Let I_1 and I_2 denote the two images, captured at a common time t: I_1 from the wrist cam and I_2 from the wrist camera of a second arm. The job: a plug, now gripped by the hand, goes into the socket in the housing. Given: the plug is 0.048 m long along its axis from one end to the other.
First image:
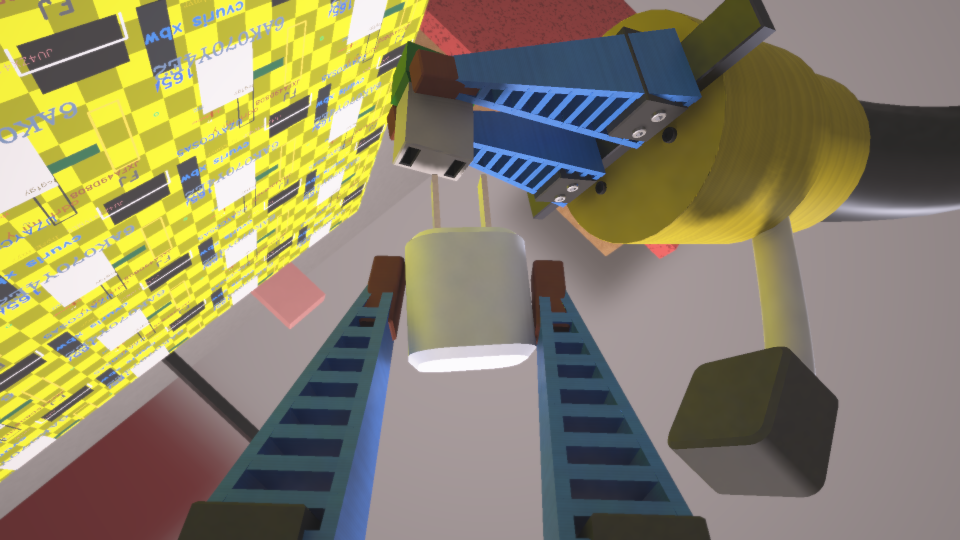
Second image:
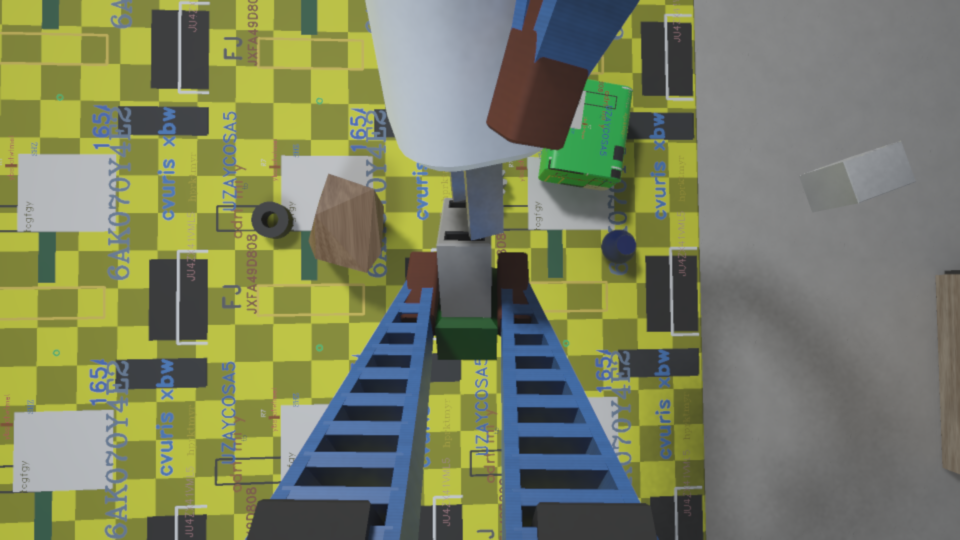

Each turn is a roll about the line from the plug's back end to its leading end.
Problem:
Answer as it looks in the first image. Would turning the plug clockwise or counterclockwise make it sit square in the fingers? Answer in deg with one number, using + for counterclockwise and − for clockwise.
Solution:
9

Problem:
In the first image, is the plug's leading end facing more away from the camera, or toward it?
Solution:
Away
